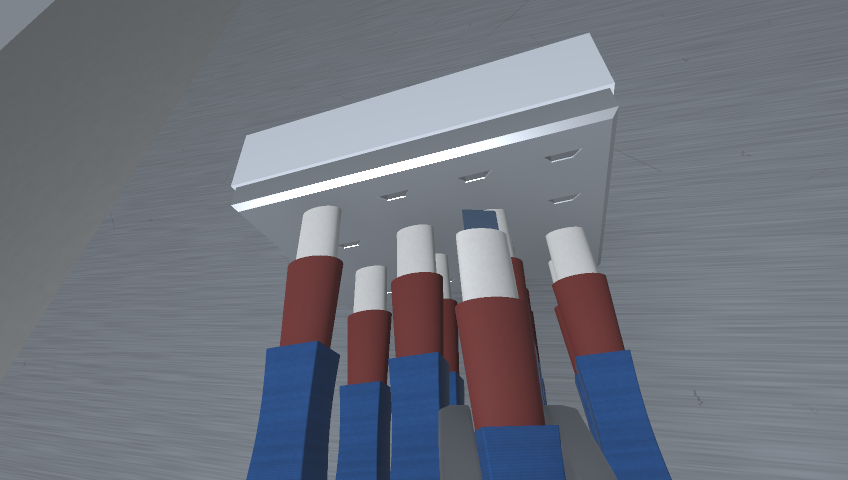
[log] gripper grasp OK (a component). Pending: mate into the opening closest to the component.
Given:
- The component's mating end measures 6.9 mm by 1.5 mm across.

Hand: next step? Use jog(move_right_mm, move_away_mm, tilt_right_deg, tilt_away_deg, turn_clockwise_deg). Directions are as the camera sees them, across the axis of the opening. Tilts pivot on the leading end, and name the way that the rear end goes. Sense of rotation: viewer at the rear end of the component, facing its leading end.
jog(0.4, 2.5, 0, -1, -25)
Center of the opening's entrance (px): (474, 177)
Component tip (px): (477, 212)
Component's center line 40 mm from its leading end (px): (511, 434)
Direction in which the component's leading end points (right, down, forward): [-0.04, -0.83, 0.56]
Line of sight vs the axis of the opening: 48°
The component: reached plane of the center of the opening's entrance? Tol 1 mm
No
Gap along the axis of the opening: 11.5 mm
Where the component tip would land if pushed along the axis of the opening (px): (471, 169)
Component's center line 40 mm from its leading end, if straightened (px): (510, 433)
